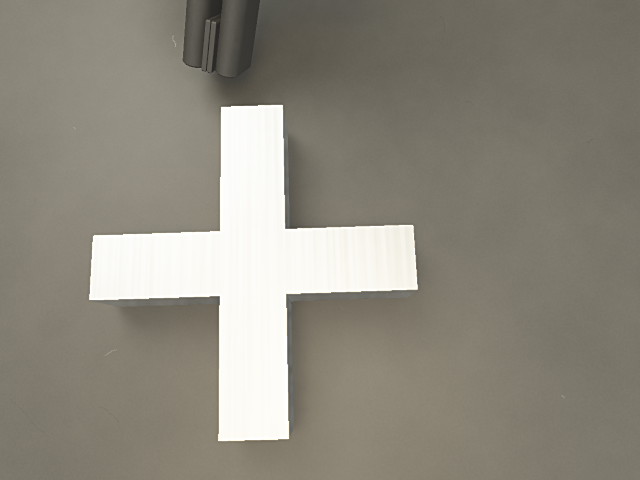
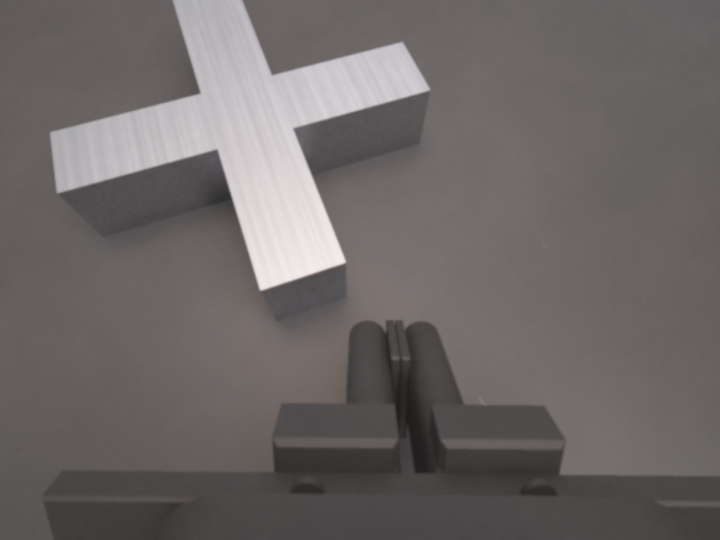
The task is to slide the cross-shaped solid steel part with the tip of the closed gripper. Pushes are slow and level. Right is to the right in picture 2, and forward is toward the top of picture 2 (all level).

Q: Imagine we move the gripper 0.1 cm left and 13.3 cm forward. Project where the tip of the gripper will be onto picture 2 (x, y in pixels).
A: (379, 23)

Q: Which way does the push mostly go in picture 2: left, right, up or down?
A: up

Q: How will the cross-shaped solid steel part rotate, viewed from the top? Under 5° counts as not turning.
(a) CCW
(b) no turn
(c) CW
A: a

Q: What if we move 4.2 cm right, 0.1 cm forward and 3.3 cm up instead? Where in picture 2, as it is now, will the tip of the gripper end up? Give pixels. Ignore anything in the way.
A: (604, 316)

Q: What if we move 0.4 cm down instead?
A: (391, 359)

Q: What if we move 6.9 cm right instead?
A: (642, 357)

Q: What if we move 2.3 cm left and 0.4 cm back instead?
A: (308, 369)

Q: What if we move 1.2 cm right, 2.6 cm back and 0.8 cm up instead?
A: (447, 455)

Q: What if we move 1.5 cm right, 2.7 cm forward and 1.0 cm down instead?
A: (433, 281)

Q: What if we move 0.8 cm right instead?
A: (422, 356)
